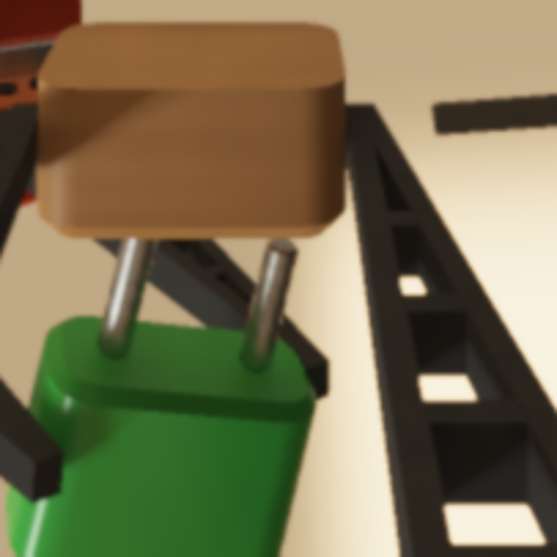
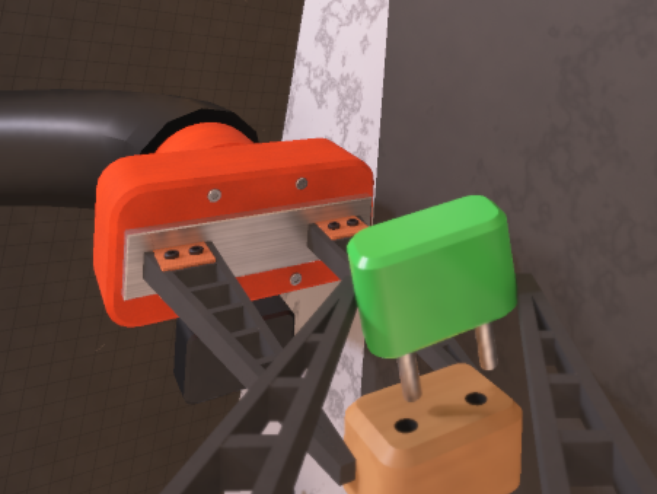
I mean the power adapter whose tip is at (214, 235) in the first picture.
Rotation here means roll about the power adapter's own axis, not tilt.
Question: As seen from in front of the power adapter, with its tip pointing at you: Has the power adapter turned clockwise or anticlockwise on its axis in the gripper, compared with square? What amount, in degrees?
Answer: 21 degrees clockwise
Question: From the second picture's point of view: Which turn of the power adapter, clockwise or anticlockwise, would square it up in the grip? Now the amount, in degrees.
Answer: 21 degrees clockwise
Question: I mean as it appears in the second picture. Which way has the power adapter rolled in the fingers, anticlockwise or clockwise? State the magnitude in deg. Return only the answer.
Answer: 21 degrees anticlockwise
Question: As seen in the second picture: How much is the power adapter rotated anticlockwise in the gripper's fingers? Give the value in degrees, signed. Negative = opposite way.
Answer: 21
